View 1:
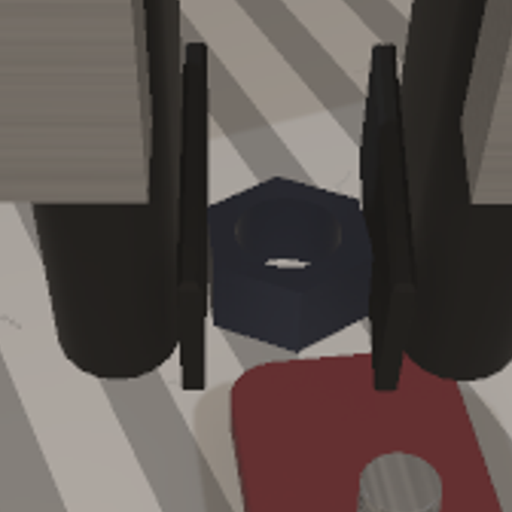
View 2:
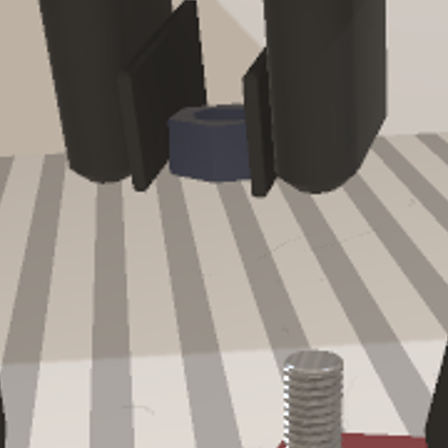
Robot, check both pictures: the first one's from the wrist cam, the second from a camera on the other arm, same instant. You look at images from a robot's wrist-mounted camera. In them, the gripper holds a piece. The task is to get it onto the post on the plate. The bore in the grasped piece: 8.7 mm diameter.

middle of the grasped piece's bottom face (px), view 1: (285, 293)
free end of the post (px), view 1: (401, 482)
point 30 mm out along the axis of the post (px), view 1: (430, 243)
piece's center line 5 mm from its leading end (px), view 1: (287, 248)
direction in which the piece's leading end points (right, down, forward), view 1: [-0.01, 0.75, 0.66]
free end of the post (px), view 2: (313, 359)
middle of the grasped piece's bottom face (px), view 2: (226, 170)
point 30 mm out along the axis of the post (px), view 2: (316, 124)
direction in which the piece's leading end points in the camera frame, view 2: [0.03, 0.88, 0.47]
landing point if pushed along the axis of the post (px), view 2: (230, 351)
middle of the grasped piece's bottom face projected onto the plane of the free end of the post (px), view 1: (279, 478)
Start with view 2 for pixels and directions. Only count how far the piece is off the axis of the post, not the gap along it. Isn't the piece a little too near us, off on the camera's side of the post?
No
